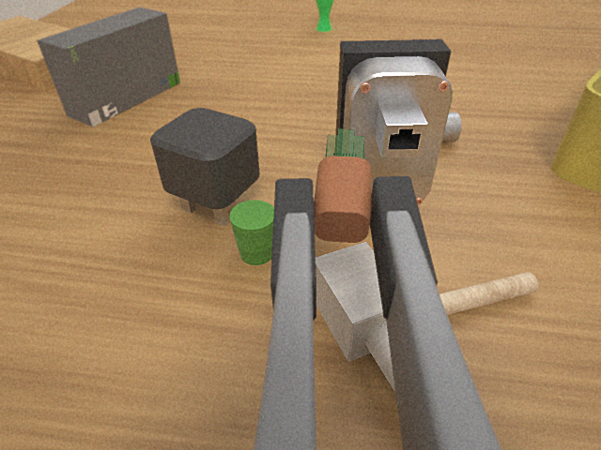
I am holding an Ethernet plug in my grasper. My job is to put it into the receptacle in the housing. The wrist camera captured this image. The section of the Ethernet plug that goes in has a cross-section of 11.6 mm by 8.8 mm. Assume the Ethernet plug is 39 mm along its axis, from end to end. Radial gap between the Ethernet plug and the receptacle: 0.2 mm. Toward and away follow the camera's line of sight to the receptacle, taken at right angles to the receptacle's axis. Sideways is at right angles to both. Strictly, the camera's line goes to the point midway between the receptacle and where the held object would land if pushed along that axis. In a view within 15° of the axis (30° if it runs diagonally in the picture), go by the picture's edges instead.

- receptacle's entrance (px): (404, 141)
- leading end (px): (345, 143)
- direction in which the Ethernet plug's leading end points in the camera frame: [0.10, -0.69, 0.72]
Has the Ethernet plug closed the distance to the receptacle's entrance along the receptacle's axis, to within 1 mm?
no
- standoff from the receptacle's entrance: 28 mm
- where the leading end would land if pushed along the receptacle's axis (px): (337, 103)
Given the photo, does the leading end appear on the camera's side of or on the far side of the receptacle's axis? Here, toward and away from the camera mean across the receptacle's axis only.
camera's side
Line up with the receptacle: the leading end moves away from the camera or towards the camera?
away
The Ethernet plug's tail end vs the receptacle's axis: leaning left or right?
left
